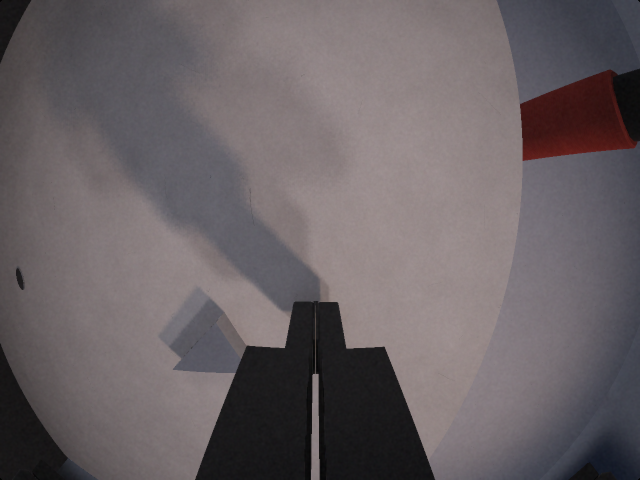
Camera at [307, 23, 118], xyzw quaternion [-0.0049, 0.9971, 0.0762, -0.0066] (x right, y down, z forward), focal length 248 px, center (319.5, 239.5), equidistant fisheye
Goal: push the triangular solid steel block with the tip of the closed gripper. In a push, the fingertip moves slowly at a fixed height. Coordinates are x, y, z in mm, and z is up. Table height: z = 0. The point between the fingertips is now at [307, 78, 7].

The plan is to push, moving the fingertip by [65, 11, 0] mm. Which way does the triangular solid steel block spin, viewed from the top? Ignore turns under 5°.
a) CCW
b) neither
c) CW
a
